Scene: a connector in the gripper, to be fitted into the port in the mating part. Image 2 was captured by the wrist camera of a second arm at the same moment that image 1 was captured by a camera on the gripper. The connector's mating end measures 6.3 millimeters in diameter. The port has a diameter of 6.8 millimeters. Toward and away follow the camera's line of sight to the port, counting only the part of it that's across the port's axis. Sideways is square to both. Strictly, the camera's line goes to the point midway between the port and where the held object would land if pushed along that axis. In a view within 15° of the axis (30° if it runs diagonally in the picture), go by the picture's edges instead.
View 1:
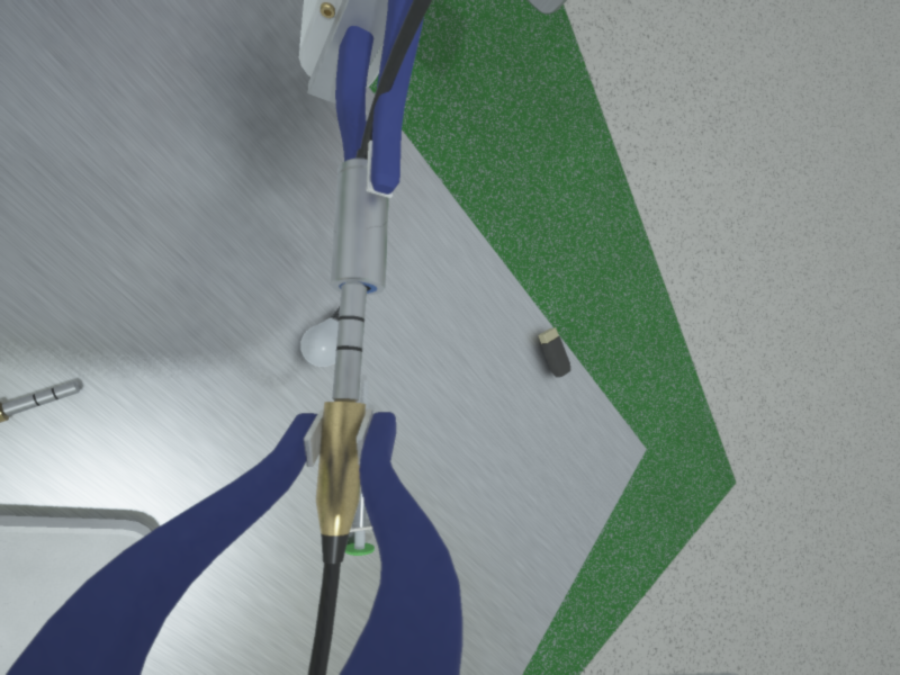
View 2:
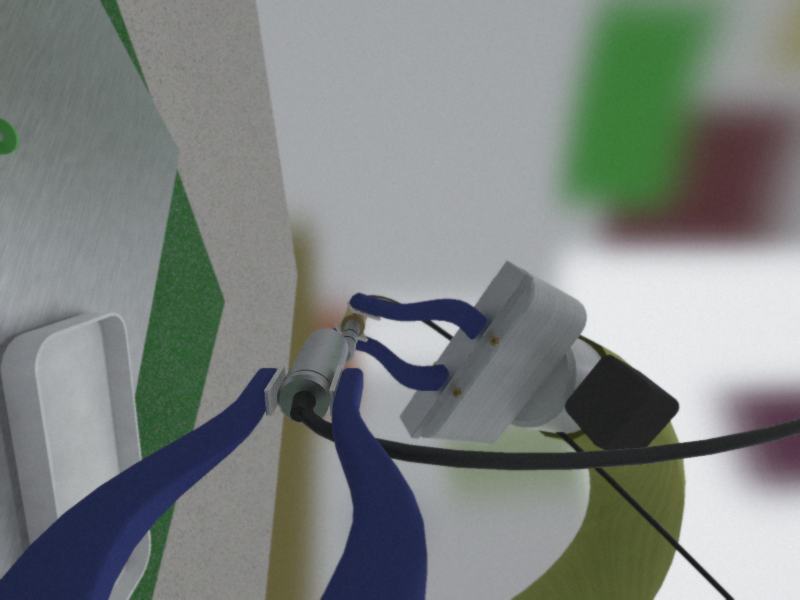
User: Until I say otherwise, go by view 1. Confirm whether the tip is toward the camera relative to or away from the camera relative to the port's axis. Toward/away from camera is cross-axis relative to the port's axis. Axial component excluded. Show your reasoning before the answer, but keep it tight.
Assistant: View 1: tip at (354, 284), port at (358, 287)
View 2: tip at (344, 354), port at (327, 348)
Let g be the gap along the axis, d the offset away from view 1's camera, and s the offset to the right in view 1
s ≈ -1.0 mm
In view 1 it looks -0.8 mm out along the axis: 0.95 g + 0.31 d = -0.8
In view 2 it looks 6.3 mm across the axis (right is positive): -1.0 d - 0.08 s = 6.3
Solving: g = 1.2 mm, d = -6.2 mm
=> toward
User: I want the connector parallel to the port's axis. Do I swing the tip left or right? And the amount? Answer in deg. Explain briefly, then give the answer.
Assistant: Tip at (354, 284)
50 mm back along its center line: (338, 490)
If it were straight, that would be at (344, 490)
The difference has a component of 5.6 px left
At about 4.44 px/mm, that's 5.6 / 4.44 = 1.3 mm
Its back end leans asin(1.3 / 50) = 1° that way, so its tip points right
=> 1° left
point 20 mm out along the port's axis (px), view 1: (354, 361)
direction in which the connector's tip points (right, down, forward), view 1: [0.03, -0.98, 0.22]
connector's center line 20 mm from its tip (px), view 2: (350, 334)
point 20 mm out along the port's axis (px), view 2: (335, 327)
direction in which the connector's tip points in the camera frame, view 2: [0.01, 0.26, -0.96]
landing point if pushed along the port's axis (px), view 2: (343, 356)
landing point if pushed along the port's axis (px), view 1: (354, 279)
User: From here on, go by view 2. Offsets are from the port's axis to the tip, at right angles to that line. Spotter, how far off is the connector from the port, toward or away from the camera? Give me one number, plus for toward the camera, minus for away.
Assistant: -0.8 mm
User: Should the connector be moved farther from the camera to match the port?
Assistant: No
